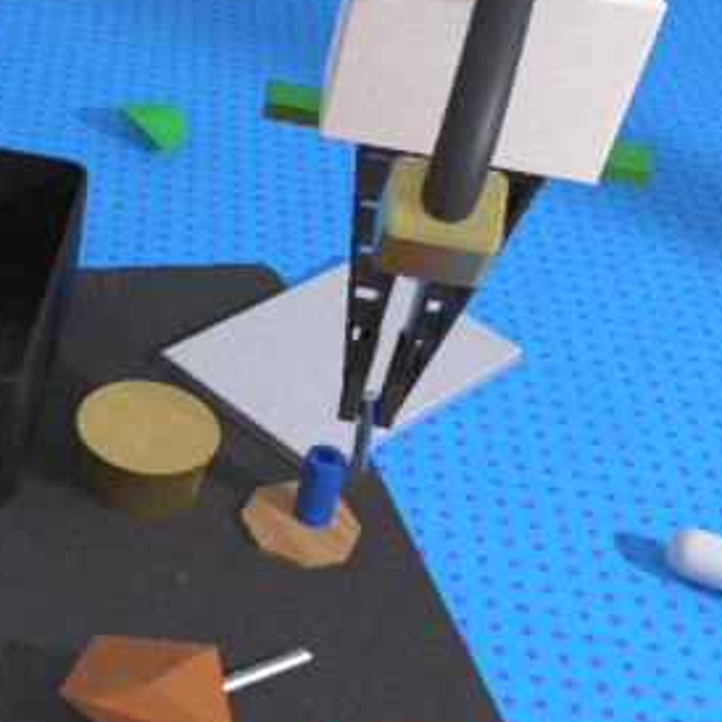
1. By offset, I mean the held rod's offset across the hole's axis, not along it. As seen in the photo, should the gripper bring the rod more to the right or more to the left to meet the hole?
It should bring it more to the left.
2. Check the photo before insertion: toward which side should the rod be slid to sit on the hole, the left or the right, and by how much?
The left, 11.8 mm
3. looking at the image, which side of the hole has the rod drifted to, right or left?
right
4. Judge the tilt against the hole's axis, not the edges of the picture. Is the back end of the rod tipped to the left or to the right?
left
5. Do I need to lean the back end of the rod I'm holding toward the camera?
No.
